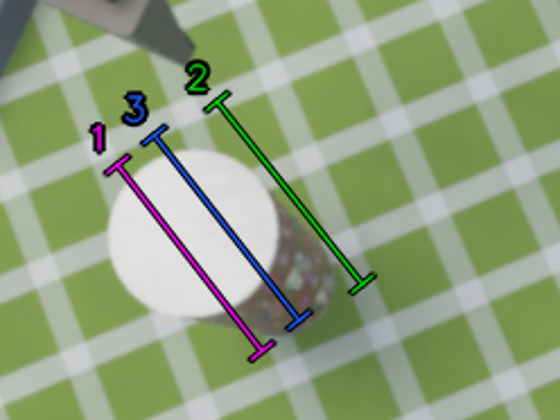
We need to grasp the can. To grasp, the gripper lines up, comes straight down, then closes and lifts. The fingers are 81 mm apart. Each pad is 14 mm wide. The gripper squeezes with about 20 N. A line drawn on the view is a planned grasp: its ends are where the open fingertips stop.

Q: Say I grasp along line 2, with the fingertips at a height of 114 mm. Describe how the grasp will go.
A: A finger catches its edge, and pushes it aside.
